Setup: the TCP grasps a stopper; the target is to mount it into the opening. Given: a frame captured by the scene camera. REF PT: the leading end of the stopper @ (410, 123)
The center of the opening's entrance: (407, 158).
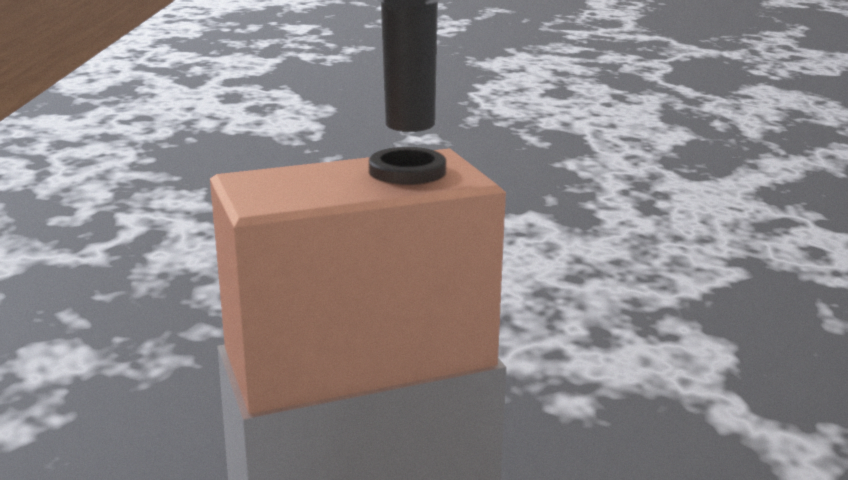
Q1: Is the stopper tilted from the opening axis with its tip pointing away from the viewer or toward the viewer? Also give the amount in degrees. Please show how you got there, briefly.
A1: Tip at (410, 123)
20 mm back along its center line: (409, 38)
If it were straight, that would be at (410, 36)
The difference has a component of 1.3 px toward the viewer
At about 0.89 px/mm, that's 1.3 / 0.89 = 1.5 mm
Its back end leans asin(1.5 / 20) = 4° that way, so its tip points away from the viewer
Answer: 4° away
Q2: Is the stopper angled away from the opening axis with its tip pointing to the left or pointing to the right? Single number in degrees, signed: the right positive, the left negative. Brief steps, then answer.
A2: Tip at (410, 123)
20 mm back along its center line: (409, 38)
If it were straight, that would be at (410, 36)
The difference has a component of 0.9 px to the left
At about 4.49 px/mm, that's 0.9 / 4.49 = 0.2 mm
Its back end leans asin(0.2 / 20) = 1° that way, so its tip points to the right
Answer: +1
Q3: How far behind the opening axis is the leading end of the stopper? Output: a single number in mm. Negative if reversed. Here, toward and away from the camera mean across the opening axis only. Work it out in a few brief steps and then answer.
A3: Tip at (410, 123), opening at (407, 158)
Gap along the axis ≈ 8.3 mm
Pushed straight in, it lands at (410, 157)
Its miss has a component of 0.8 px away from the viewer
Scale that way ≈ 1.35 px/mm
Offset = 0.8 / 1.35 = 0.6 mm
Answer: +0.6
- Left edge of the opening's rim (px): (380, 158)
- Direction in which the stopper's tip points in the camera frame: [0.00, 0.89, 0.46]
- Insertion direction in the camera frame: [-0.01, 0.92, 0.40]
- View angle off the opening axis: 72°
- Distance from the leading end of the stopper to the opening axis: 0.9 mm
